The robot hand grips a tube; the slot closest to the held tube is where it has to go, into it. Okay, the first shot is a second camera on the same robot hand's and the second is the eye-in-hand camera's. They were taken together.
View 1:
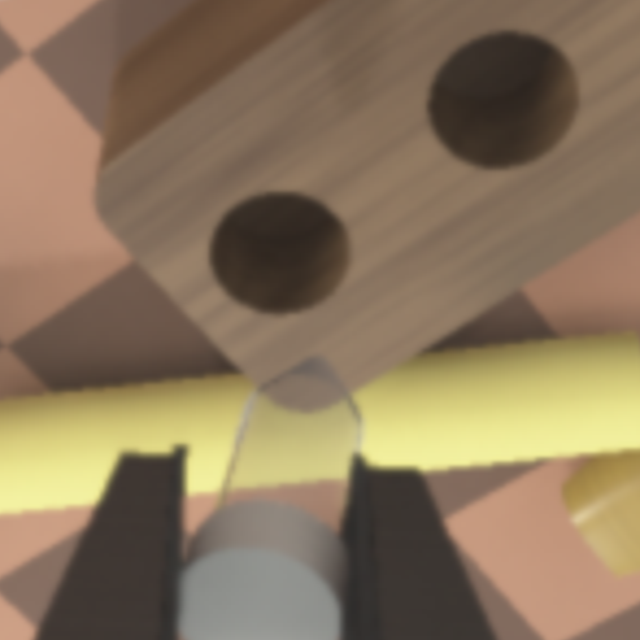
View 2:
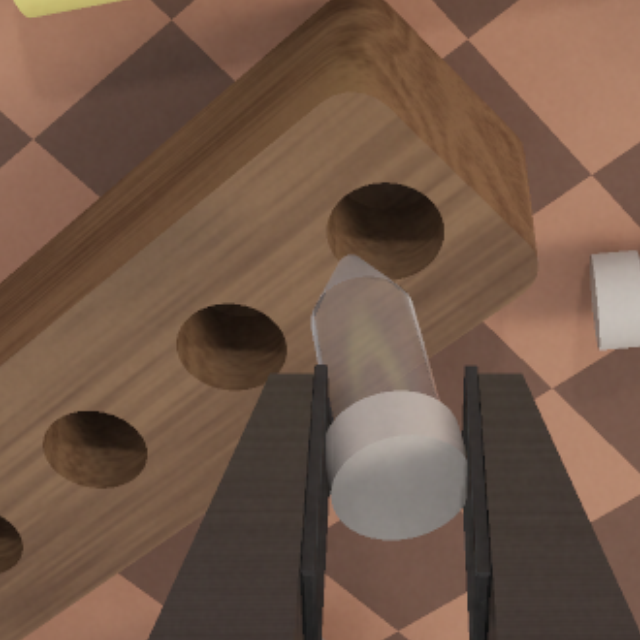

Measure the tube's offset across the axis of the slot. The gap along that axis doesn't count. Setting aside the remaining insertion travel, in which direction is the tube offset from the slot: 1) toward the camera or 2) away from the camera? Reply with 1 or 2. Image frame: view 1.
2

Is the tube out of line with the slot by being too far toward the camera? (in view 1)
No

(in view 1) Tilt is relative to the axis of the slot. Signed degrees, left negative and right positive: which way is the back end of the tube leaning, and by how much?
-9°

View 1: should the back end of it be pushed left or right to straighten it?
right

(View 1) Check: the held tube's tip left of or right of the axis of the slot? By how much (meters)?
0.0037 m right

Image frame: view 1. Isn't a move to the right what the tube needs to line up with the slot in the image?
No

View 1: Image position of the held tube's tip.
(317, 367)

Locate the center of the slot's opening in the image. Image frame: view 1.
(280, 254)

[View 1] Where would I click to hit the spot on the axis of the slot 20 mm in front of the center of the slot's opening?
(281, 355)

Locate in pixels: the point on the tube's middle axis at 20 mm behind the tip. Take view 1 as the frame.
(289, 480)

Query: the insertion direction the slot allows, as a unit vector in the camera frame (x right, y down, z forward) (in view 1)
[0.03, -0.59, 0.81]

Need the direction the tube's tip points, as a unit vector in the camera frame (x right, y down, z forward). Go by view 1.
[0.18, -0.57, 0.80]

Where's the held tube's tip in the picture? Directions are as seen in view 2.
(350, 265)

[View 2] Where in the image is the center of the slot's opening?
(385, 232)

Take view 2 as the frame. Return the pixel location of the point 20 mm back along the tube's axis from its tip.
(374, 367)

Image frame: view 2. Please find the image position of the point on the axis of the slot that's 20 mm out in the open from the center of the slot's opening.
(384, 325)

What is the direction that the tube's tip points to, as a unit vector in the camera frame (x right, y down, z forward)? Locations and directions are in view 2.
[-0.13, -0.62, 0.77]

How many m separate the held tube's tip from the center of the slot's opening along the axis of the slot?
0.0143 m

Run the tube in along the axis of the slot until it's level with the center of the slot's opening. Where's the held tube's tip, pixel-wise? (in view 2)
(353, 201)

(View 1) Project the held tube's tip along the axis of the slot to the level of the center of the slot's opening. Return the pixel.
(314, 295)
